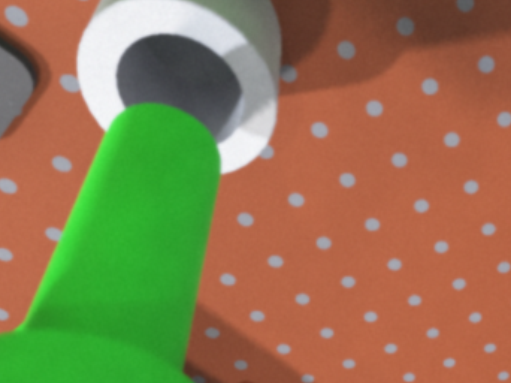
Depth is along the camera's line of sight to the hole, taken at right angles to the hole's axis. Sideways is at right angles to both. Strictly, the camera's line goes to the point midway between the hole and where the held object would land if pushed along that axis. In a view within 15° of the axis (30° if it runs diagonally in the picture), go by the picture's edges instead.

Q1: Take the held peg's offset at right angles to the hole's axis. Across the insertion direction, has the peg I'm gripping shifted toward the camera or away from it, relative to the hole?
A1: It has shifted away from the camera.
